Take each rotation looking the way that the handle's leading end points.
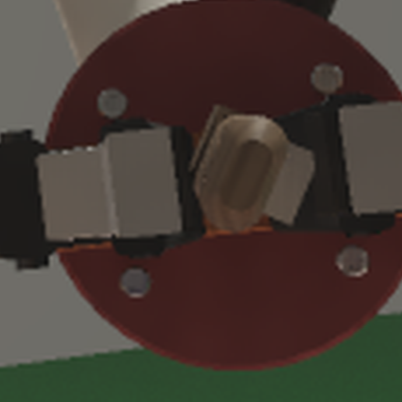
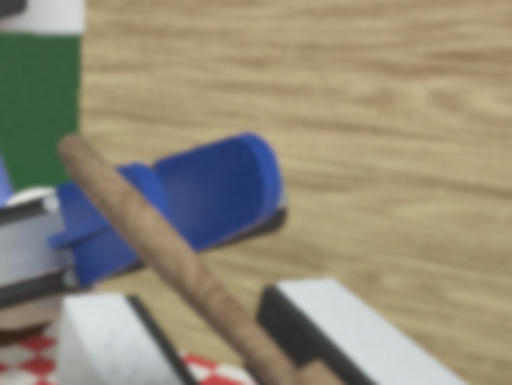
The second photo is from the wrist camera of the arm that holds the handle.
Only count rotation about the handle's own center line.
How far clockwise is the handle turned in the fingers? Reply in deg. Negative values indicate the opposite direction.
-30
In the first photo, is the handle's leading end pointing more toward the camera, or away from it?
Toward
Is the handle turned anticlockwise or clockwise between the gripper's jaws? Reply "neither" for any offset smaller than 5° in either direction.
Anticlockwise
